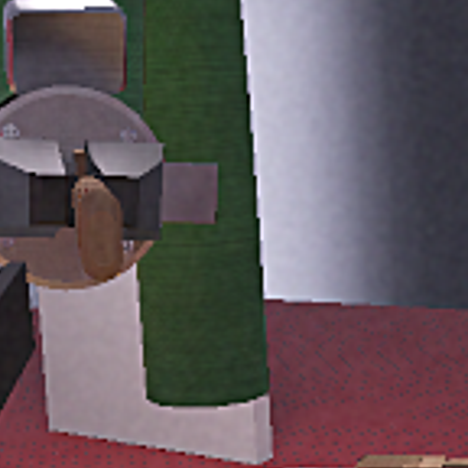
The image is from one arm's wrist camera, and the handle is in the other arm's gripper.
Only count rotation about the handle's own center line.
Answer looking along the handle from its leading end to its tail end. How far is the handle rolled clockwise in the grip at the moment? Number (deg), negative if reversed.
-4

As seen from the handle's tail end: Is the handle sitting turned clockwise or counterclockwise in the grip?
Clockwise

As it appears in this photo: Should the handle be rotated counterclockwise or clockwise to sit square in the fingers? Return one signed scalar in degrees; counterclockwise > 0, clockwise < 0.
-4
